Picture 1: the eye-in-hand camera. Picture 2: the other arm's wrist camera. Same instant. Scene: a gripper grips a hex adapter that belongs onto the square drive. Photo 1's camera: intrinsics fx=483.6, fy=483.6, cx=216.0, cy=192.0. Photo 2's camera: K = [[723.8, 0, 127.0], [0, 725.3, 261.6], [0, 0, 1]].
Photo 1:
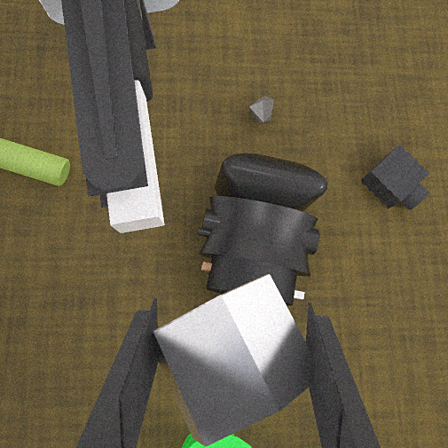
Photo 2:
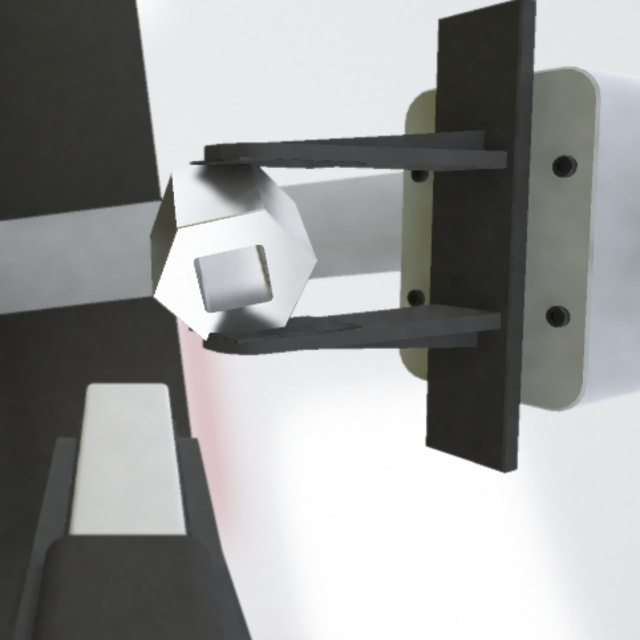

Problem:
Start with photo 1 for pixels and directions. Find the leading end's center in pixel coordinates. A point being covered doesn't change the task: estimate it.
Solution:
(207, 306)

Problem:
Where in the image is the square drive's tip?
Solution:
(138, 225)

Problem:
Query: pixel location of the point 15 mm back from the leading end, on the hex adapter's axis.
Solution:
(238, 371)

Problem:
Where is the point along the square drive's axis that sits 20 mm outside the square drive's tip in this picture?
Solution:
(148, 299)

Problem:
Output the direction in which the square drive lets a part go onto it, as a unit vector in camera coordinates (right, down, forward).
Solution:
[-0.17, -0.95, 0.25]

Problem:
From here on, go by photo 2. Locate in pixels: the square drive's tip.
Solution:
(127, 420)

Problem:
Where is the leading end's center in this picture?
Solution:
(233, 279)

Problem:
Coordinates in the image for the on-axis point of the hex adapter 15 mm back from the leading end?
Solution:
(225, 238)

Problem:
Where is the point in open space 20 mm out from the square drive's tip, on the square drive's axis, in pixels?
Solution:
(127, 368)

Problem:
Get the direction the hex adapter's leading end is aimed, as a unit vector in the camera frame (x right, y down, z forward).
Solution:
[-0.01, 0.54, -0.84]

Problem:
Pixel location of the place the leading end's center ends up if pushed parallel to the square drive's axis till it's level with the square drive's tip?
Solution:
(256, 328)

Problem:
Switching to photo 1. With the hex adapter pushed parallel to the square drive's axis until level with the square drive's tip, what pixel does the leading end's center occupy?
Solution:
(189, 197)

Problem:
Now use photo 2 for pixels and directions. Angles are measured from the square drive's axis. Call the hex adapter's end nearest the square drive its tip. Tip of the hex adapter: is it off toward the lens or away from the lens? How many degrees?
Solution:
Away from the lens, 17°

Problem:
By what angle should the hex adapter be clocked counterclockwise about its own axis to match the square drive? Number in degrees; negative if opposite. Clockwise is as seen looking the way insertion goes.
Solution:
+15

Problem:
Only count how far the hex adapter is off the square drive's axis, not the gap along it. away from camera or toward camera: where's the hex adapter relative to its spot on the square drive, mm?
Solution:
toward camera, 11.3 mm

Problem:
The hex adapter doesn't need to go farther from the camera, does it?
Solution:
Yes, it does.
